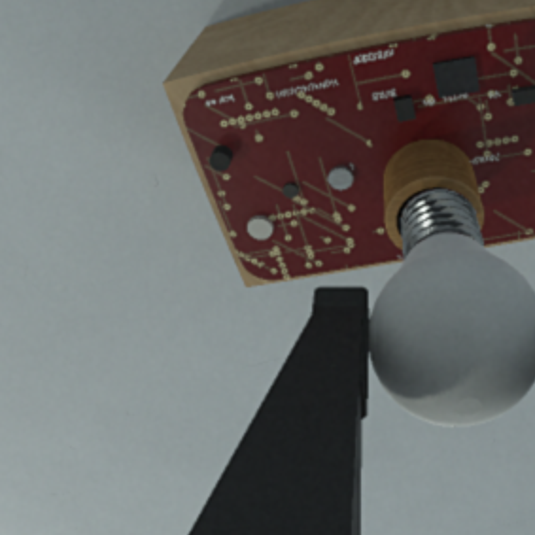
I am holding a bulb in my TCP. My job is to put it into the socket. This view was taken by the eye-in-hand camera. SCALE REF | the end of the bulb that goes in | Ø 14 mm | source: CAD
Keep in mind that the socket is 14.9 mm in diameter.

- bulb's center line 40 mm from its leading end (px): [465, 389]
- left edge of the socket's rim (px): [396, 226]
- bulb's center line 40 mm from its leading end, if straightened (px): [462, 389]

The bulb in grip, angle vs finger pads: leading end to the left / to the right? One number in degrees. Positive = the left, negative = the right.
+1

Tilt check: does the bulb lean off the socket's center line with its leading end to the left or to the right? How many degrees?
left, 1°
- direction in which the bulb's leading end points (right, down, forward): [-0.02, -0.58, 0.81]
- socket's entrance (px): [434, 220]
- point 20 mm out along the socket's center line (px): [444, 289]
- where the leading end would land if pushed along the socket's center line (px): [436, 206]
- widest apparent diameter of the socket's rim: 78 px
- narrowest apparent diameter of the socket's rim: 63 px
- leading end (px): [438, 218]

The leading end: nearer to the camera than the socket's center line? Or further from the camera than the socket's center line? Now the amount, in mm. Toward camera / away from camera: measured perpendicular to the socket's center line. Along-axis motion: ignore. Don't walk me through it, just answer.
nearer, 3.2 mm
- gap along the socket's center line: 4.2 mm
